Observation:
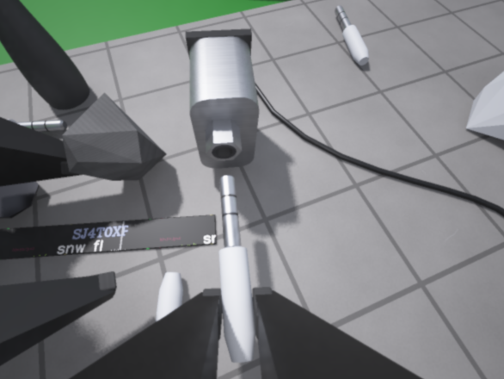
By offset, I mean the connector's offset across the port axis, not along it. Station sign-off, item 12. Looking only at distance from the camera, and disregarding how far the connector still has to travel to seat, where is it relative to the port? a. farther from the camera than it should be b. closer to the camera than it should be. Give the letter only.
a
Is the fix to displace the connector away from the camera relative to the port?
No
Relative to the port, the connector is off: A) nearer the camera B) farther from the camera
B
